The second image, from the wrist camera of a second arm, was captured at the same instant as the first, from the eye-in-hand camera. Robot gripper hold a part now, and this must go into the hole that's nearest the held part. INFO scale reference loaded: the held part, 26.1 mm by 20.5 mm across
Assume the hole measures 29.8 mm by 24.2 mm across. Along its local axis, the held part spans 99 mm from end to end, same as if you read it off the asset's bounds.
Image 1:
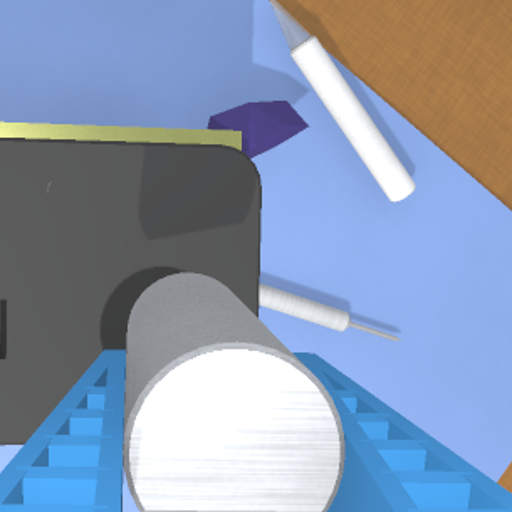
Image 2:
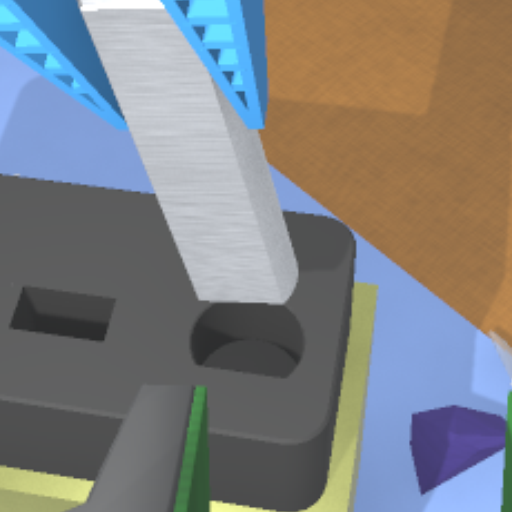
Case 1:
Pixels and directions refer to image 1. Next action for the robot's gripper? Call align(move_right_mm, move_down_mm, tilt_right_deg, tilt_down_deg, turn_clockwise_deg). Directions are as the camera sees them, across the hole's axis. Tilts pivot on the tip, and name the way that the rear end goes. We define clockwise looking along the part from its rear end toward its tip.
align(-0.1, 2.4, 10, 0, 0)
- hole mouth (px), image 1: x=162, y=328
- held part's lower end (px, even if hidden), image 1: x=187, y=332
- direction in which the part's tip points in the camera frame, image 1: [-0.03, -0.06, 1.00]
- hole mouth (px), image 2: x=247, y=340
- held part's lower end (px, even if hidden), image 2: x=247, y=279
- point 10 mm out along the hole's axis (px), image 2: x=246, y=319
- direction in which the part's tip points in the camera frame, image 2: [0.22, 0.64, 0.74]
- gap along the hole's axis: 25 mm
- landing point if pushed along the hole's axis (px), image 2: x=249, y=332
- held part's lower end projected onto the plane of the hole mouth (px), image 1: x=163, y=318
